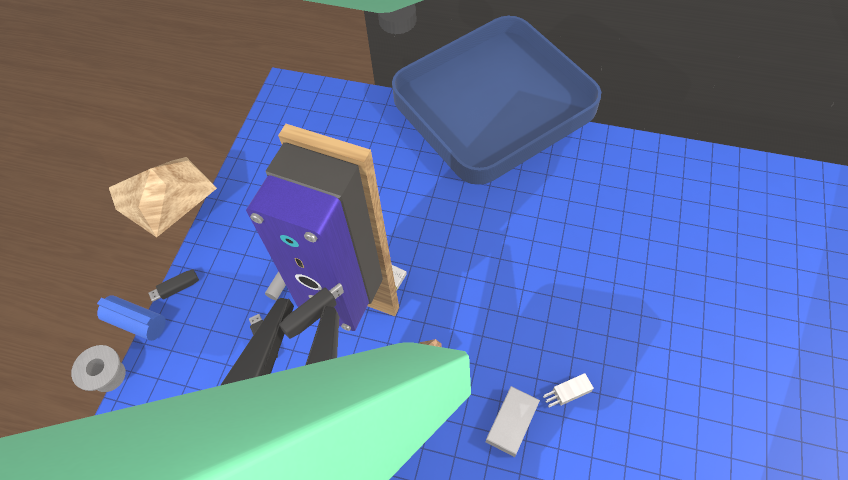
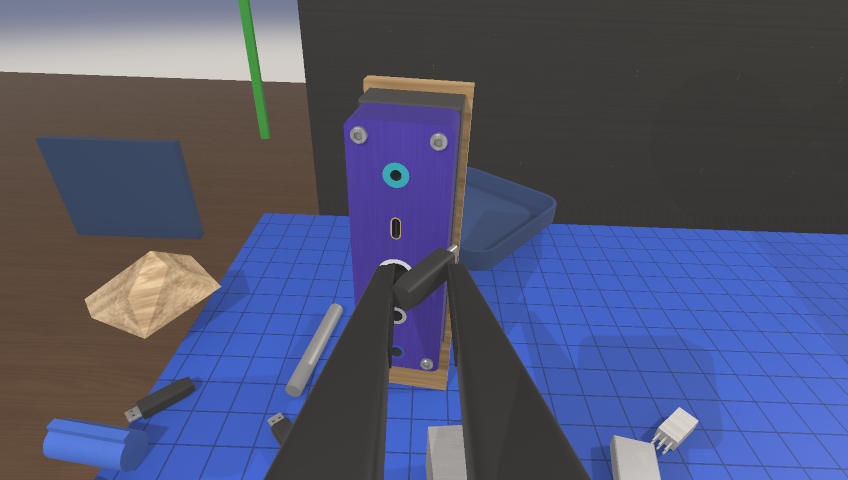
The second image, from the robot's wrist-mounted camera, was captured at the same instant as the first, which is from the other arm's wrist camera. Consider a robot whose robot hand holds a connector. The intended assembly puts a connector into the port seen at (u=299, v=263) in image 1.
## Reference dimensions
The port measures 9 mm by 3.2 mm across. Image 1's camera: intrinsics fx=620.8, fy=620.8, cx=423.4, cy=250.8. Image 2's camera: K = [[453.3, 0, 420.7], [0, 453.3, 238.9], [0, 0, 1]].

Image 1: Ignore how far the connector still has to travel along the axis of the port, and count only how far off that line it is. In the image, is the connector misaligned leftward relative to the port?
No
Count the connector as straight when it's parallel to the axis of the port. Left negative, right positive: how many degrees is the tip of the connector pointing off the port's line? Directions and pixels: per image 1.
24°
